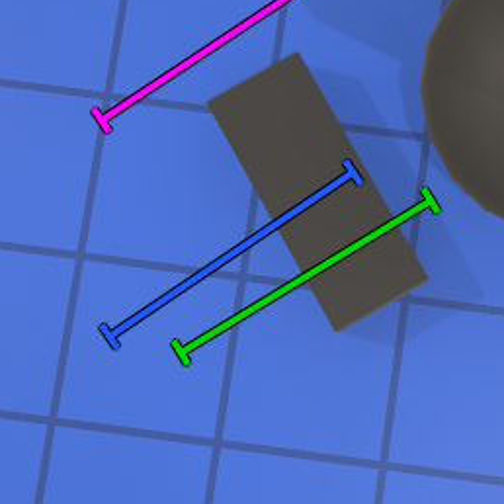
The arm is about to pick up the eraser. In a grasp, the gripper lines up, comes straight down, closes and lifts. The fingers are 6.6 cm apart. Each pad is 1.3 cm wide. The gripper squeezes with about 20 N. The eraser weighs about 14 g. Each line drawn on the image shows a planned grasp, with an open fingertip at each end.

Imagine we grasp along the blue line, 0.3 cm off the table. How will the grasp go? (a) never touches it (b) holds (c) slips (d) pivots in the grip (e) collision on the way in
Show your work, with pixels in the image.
Open fingertips: (109, 336) and (352, 172)
Way in: a finger hits the eraser at (341, 139).
Answer: e
